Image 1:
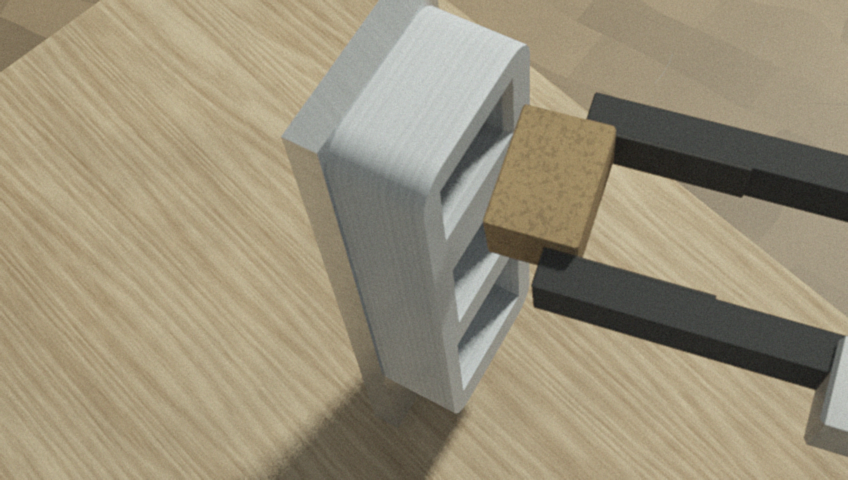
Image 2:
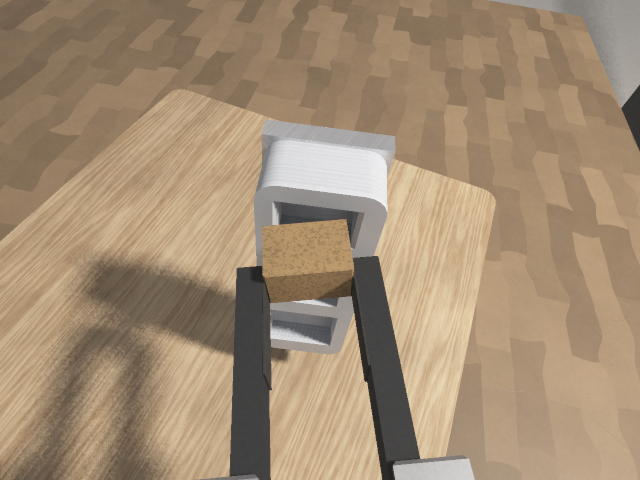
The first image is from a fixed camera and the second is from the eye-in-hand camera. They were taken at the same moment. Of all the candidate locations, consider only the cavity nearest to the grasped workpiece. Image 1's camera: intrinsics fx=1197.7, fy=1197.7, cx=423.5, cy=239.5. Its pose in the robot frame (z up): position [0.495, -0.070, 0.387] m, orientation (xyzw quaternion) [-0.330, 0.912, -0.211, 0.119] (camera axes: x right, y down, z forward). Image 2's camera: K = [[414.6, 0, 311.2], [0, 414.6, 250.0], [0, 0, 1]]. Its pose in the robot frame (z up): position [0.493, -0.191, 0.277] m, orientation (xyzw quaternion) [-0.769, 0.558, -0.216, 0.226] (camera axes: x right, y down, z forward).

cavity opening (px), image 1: (479, 160)
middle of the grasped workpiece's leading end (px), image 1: (504, 178)
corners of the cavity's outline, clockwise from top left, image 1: (509, 88), (510, 133), (449, 230), (444, 189)
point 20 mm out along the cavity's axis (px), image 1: (558, 195)
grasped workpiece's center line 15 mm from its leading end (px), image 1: (570, 196)
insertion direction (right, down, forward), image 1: [-0.86, -0.41, 0.29]
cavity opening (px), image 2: (315, 226)
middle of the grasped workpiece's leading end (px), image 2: (305, 237)
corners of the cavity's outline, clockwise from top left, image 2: (277, 205), (358, 215), (350, 246), (277, 237)
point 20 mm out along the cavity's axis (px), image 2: (310, 270)
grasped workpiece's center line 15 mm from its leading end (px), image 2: (308, 272)
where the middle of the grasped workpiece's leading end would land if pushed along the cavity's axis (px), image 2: (307, 219)
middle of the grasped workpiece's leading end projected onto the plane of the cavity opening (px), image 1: (471, 163)

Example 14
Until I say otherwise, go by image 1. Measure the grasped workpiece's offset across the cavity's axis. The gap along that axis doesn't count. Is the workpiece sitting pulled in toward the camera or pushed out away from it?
Pulled in toward the camera, 4.5 mm.

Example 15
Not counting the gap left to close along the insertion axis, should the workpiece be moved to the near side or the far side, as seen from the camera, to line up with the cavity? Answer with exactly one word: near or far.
far

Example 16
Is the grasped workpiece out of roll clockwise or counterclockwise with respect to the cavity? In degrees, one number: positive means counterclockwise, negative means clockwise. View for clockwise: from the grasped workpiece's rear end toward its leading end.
+7

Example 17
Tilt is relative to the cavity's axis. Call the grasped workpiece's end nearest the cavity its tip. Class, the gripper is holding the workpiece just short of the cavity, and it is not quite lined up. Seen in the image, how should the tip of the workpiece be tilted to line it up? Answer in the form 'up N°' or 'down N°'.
up 9°

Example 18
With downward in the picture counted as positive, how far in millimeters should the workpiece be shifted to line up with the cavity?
-1.4 mm

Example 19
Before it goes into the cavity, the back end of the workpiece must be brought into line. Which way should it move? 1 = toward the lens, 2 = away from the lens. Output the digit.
1

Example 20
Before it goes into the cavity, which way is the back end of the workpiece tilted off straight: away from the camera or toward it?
The back end is tilted 5° away from the camera.

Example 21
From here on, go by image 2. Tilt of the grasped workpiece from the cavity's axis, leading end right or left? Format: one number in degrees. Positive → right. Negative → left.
-10
